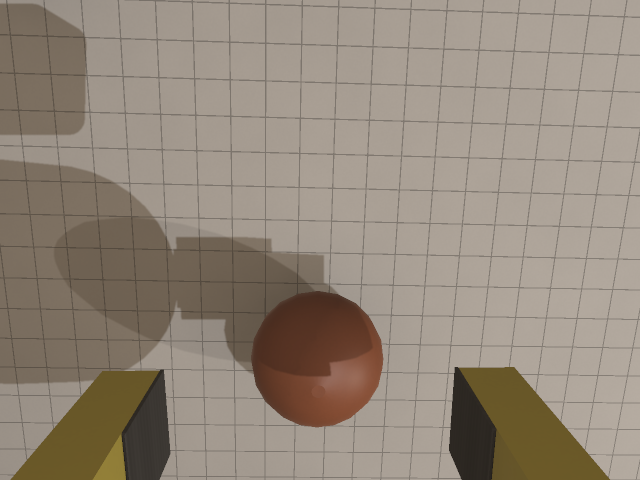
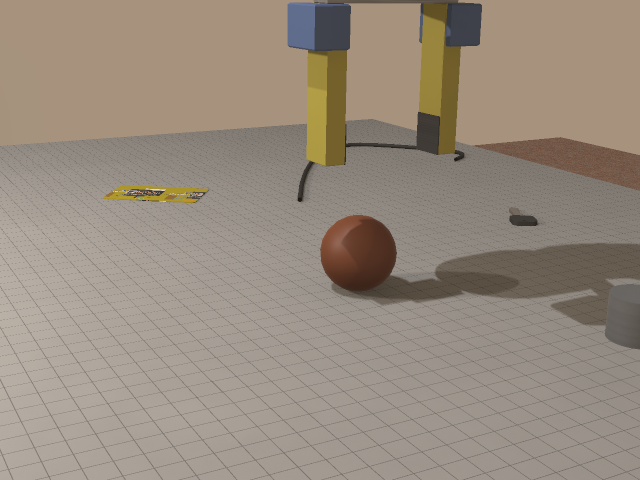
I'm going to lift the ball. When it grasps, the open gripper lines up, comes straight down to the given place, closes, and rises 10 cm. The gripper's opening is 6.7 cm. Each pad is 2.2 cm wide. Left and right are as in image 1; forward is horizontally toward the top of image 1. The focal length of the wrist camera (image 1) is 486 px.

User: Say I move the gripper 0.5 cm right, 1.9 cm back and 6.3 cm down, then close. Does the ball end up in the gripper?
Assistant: Yes.

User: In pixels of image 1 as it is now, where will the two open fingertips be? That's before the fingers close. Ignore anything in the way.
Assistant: (232, 361) and (412, 359)

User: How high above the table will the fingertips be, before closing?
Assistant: 2.8 cm
